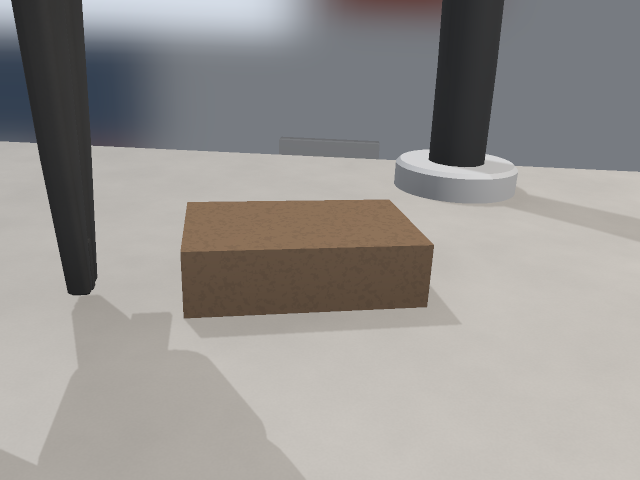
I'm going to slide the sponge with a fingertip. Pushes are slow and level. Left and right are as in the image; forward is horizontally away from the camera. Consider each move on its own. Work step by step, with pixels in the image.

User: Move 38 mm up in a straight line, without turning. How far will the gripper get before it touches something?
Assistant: Path of the gripper's tip: (83, 288) to (73, 201)
Height above the table: 6 mm to 43 mm
Nothing is in the way.
Answer: All the way

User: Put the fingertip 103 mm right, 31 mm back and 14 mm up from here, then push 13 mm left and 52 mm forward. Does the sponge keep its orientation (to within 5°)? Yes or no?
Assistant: Center of mass: (299, 251)
Path: (335, 299) to (303, 245)
The line of the push goes through the center of mass.
That leaves almost no lever to turn it.
Answer: Yes
